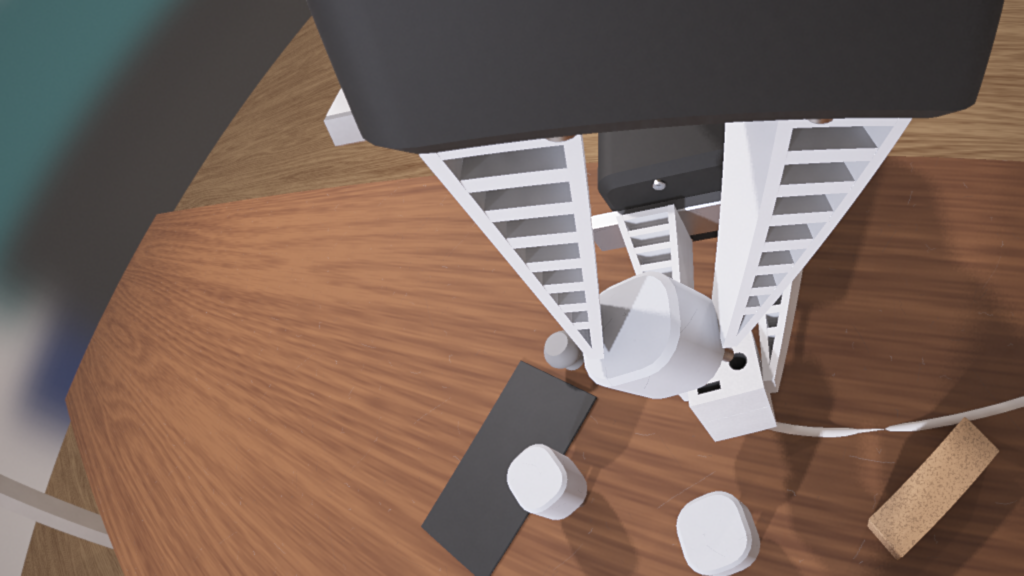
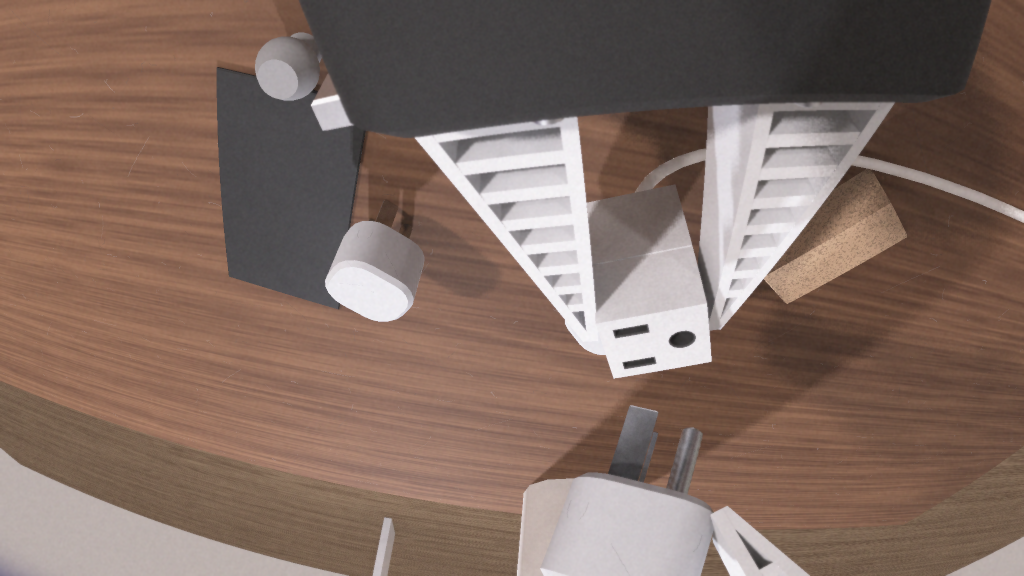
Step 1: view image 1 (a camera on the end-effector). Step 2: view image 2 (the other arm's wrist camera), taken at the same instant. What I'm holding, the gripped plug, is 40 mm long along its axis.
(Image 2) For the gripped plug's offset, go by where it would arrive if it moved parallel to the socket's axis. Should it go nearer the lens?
Yes
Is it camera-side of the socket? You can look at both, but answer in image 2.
No.
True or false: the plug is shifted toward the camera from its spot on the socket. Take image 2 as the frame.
False
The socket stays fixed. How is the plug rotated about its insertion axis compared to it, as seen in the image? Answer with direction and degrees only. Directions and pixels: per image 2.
clockwise 7 degrees
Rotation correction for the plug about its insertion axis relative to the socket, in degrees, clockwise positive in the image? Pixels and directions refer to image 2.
-7
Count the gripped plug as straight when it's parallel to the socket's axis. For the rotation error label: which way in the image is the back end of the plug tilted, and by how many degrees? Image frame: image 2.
Left, 21°
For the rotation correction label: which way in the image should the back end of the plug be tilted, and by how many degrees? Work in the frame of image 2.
Right, 21°
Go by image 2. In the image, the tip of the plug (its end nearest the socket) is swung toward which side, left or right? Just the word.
right
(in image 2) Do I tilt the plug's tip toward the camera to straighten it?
No.
